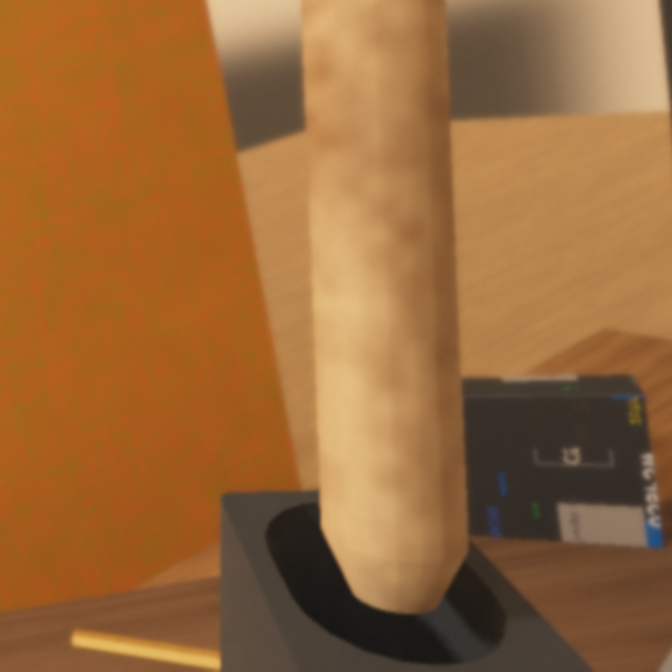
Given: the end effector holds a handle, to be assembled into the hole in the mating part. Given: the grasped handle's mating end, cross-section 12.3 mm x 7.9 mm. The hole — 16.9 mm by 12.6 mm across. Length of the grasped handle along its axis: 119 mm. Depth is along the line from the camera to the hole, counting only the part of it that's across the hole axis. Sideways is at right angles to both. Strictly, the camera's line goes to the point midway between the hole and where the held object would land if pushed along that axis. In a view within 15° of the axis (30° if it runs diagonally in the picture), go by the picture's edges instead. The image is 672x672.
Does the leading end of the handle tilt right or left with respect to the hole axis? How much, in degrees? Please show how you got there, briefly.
Leading end at (392, 584)
30 mm back along its center line: (373, 110)
If it were straight, that would be at (414, 106)
The difference has a component of 41.9 px left
At about 18.67 px/mm, that's 41.9 / 18.67 = 2.2 mm
Its rear end leans asin(2.2 / 30) = 4° that way, so its leading end points right
Answer: 4 deg right
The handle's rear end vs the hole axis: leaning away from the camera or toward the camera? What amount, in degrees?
10 deg away
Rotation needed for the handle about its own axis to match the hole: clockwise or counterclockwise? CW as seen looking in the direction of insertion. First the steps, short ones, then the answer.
Across its leading end, its midline runs from (351, 579) to (435, 590)
Matched to the hole, that would run from (354, 585) to (431, 584)
So it's rolled about 20° clockwise
Answer: Counterclockwise
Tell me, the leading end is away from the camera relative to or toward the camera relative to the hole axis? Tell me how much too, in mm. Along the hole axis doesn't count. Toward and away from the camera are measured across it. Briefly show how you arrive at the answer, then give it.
Leading end at (392, 584), hole at (374, 570)
Gap along the axis ≈ 0.8 mm
Pushed straight in, it lands at (392, 596)
Its miss has a component of 21.9 px toward the camera
Scale that way ≈ 9.1 px/mm
Offset = 21.9 / 9.1 = 2.4 mm
Answer: 2.4 mm toward
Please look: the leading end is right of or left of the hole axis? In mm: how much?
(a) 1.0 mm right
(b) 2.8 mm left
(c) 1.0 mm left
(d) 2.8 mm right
a
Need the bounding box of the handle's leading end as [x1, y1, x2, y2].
[350, 559, 437, 613]
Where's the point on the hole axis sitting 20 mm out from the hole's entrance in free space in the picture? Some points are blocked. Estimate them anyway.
(386, 279)
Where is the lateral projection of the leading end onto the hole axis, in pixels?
(375, 559)
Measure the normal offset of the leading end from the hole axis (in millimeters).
2.6
